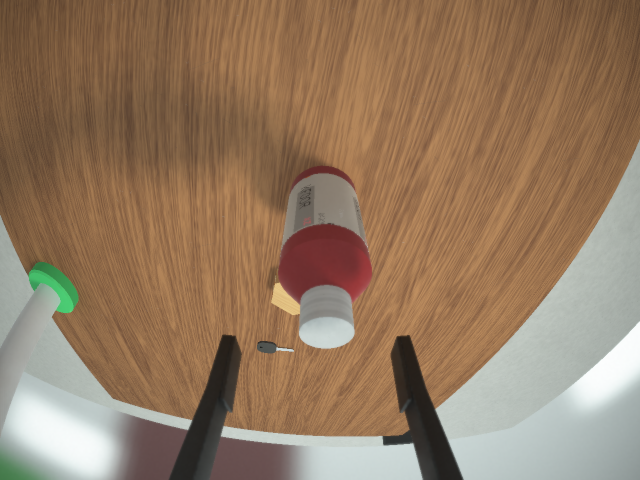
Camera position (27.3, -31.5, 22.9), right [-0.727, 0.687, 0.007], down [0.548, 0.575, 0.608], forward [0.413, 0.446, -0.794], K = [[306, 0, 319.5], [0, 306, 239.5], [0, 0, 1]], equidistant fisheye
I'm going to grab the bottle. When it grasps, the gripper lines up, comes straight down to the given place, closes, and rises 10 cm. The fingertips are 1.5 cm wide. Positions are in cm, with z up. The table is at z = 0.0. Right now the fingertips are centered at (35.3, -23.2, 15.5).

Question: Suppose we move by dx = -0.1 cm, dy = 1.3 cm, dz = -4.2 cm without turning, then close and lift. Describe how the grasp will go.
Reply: It's held firmly, and lifts cleanly.

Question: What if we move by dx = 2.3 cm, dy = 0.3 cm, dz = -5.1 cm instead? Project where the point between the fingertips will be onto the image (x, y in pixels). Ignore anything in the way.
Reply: (291, 290)

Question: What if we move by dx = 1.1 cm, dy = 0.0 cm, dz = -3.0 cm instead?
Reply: (300, 307)

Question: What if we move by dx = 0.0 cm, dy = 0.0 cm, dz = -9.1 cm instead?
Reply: (316, 227)

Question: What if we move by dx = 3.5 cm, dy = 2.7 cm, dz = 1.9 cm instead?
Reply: (303, 420)
